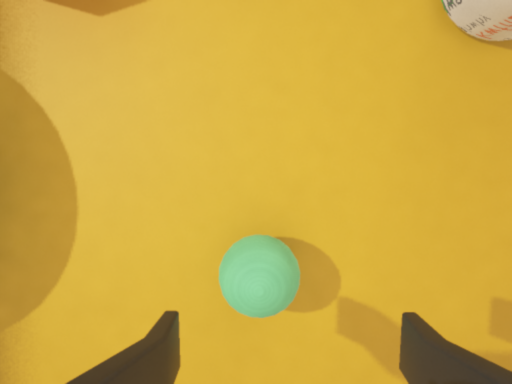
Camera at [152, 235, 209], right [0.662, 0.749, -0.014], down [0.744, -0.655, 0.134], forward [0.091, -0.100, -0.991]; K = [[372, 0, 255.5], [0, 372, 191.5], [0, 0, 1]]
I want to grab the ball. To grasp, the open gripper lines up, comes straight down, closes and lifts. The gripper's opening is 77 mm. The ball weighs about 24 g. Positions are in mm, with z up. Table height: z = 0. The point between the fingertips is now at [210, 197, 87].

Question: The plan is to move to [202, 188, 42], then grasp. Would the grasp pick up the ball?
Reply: No.
